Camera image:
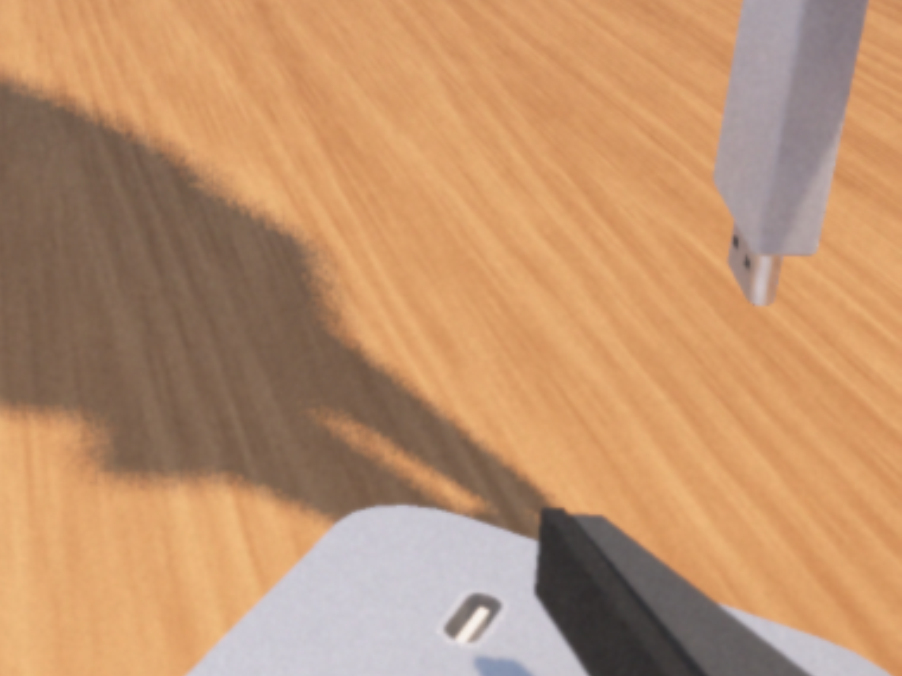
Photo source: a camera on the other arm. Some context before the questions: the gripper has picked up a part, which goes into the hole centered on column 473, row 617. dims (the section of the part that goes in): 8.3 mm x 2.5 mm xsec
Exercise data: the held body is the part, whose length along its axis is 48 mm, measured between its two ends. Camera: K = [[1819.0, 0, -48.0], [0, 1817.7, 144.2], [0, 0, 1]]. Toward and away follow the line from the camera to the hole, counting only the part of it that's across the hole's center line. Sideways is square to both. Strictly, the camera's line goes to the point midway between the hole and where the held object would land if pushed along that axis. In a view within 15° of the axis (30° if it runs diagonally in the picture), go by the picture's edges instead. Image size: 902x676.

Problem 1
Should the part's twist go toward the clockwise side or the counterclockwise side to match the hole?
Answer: clockwise
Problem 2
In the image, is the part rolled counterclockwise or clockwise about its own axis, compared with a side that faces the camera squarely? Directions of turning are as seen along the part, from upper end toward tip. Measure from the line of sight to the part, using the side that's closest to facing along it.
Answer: counterclockwise
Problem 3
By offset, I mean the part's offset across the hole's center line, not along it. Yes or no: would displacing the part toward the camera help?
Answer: Yes
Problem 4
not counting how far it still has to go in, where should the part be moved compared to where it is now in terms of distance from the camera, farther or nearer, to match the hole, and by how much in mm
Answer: nearer, 32.1 mm
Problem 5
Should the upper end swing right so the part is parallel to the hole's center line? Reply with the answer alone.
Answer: yes
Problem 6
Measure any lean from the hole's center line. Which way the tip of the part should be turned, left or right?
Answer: It should be turned to the left.
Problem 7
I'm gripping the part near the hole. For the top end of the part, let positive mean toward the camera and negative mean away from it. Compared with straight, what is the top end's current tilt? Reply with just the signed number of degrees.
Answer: 12
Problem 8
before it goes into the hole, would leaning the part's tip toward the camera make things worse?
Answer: no
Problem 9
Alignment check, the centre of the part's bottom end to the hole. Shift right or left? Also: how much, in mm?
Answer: 16.8 mm left
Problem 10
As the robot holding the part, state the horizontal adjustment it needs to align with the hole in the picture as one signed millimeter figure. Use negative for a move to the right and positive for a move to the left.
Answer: +16.8 mm
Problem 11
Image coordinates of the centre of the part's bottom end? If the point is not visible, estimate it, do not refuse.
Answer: [750, 282]
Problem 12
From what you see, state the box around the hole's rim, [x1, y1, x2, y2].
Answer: [443, 593, 501, 643]
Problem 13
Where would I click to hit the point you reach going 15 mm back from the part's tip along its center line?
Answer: [776, 140]
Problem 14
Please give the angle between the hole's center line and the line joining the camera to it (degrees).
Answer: 60
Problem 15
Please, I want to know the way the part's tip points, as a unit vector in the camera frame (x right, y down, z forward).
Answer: [0.05, 0.88, 0.48]
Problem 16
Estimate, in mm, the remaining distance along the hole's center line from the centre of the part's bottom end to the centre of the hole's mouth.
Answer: 23.1 mm
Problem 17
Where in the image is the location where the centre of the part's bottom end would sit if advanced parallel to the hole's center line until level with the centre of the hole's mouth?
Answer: [700, 504]
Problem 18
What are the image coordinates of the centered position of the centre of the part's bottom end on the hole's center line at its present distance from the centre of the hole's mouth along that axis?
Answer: [518, 368]
